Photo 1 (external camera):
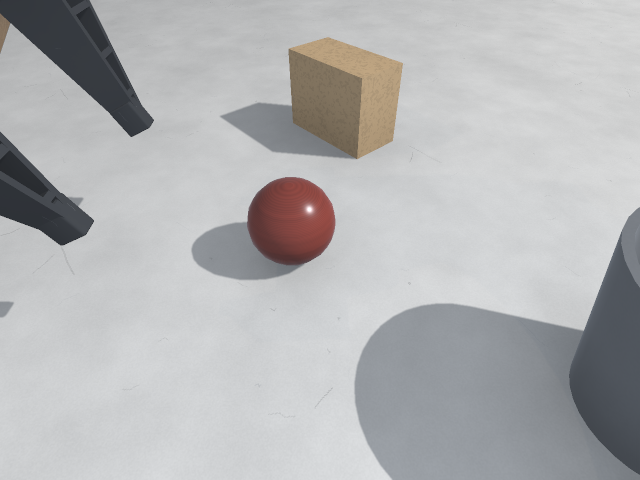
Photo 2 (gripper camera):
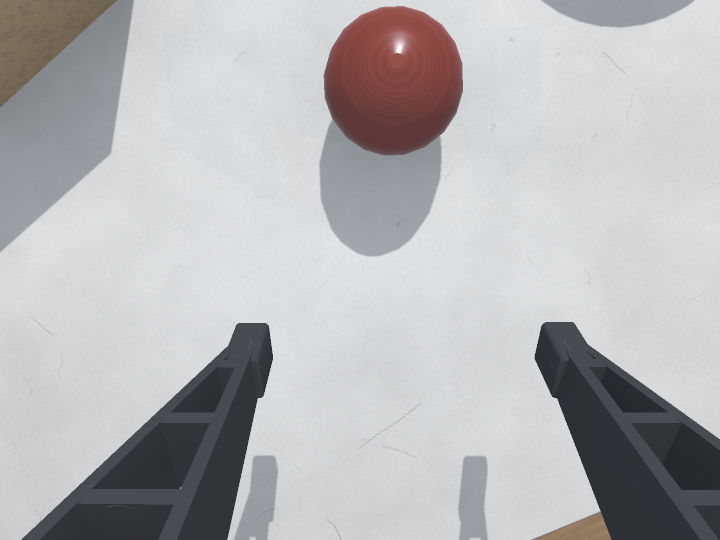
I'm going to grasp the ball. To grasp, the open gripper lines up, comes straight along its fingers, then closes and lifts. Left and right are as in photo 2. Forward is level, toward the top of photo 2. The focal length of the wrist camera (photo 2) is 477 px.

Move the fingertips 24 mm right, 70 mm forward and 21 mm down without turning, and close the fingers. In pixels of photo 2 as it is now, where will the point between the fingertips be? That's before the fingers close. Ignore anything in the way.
(479, 95)

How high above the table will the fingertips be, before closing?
34 mm

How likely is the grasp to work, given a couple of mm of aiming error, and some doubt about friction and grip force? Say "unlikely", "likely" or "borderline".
unlikely
